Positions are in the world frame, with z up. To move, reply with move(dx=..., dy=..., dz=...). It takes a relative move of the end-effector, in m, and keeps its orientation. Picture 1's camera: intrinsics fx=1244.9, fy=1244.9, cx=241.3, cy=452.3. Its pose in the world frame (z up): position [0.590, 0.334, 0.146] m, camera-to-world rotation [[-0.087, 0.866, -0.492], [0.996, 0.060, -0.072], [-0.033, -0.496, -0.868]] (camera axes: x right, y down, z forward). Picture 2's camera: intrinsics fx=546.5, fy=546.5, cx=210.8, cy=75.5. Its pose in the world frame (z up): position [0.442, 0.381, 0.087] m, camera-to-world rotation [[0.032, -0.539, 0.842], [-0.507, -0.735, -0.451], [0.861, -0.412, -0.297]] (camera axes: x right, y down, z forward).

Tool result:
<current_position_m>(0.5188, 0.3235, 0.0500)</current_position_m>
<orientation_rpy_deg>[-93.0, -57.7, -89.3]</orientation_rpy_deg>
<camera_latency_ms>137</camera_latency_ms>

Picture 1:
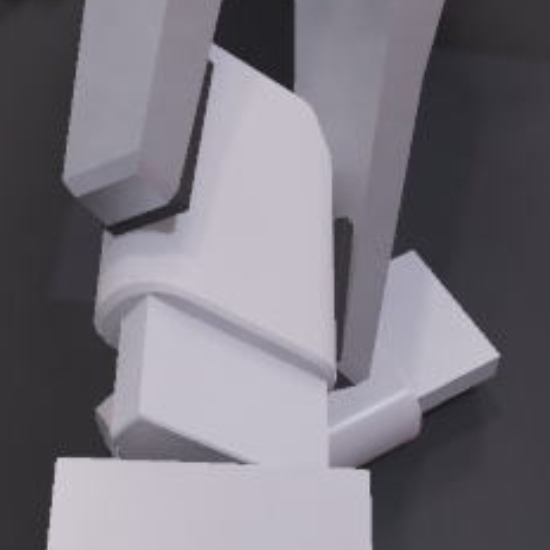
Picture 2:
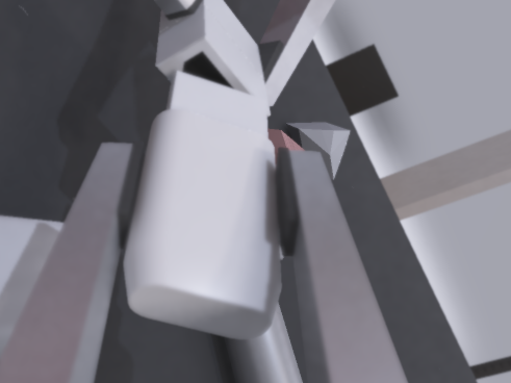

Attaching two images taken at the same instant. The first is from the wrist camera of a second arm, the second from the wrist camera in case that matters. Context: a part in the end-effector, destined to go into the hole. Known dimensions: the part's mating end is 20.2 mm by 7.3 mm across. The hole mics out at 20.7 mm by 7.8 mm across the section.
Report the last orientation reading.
[-93.0, -57.7, -89.3]
